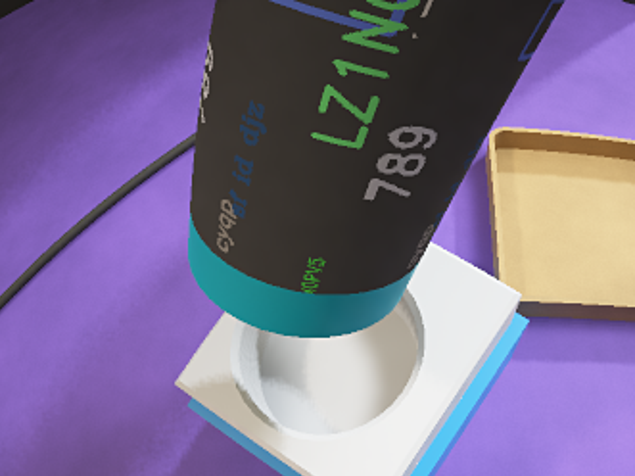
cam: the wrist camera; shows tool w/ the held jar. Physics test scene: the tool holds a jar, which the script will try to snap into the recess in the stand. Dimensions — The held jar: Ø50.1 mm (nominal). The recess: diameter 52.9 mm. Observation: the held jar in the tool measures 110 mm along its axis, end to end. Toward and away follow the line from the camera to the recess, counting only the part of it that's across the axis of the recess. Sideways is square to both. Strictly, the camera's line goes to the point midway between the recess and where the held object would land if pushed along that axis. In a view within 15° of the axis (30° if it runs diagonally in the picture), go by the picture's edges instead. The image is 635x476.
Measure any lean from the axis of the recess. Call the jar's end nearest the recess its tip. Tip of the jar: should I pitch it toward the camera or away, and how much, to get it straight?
Away, 7.4°

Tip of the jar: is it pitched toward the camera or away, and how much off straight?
Toward, 7.4°

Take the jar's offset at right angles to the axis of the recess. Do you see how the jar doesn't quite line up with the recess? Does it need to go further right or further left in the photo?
It needs to go further left.

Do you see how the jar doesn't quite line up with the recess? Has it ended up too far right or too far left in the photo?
It's ended up too far right.

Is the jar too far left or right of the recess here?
right

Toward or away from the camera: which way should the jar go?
Toward the camera

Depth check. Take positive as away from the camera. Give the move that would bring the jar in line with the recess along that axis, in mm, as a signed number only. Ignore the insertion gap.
-7

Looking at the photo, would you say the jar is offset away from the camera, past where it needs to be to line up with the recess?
Yes

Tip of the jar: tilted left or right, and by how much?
Left by 27.6°

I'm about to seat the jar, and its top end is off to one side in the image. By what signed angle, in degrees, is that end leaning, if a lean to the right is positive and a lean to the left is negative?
27.6°

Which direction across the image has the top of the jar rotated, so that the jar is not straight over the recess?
Right
